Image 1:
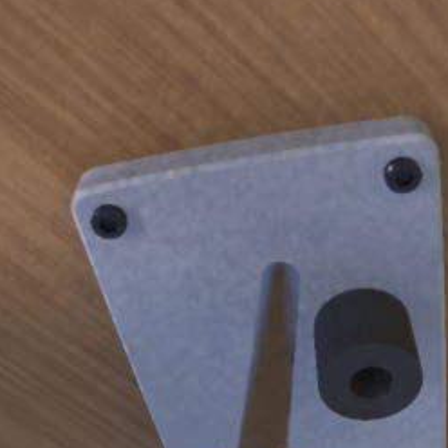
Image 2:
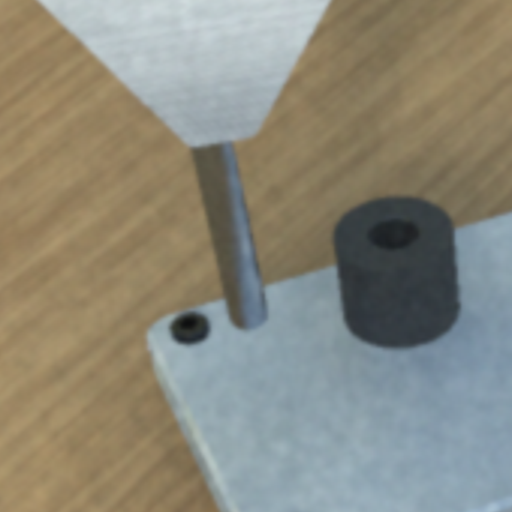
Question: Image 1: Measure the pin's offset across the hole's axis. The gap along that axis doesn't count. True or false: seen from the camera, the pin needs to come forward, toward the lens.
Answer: False

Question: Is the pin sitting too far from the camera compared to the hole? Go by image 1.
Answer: No

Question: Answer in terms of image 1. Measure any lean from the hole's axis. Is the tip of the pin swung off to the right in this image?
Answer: Yes.

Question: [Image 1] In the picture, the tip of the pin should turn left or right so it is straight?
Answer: left

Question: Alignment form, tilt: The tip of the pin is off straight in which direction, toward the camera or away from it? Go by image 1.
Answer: The tip is off straight by 2° away from the camera.

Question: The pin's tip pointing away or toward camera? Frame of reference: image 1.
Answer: away

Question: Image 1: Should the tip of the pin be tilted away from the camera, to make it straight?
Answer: No

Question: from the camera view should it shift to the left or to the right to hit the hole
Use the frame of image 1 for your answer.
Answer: to the right
